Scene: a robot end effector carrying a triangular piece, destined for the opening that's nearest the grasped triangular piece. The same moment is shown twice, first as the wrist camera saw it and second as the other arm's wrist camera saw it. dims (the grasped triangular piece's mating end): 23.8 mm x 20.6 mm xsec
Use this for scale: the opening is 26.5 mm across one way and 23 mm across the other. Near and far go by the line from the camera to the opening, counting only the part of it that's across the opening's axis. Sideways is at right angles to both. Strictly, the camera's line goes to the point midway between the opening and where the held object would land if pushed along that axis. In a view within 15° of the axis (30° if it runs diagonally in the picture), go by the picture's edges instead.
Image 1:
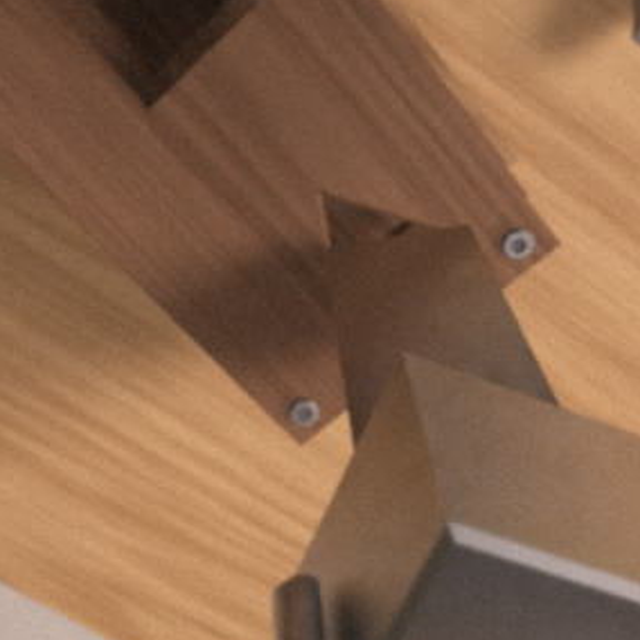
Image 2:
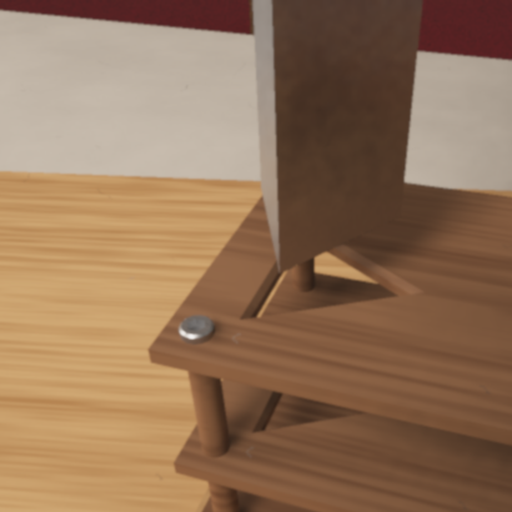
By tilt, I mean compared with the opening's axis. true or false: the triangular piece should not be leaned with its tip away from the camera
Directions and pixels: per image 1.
true
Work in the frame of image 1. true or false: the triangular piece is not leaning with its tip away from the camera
false
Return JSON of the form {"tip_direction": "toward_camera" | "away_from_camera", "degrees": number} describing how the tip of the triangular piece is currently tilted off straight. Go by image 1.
{"tip_direction": "away_from_camera", "degrees": 2}
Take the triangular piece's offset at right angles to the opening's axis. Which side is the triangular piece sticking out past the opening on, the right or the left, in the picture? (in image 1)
right
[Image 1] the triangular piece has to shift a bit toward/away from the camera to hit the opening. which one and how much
away, 0.7 mm
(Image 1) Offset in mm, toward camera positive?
0.7 mm
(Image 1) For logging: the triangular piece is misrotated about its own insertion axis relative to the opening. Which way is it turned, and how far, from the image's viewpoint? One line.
counterclockwise 28 degrees
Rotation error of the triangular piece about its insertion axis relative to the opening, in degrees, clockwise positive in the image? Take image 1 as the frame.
-28
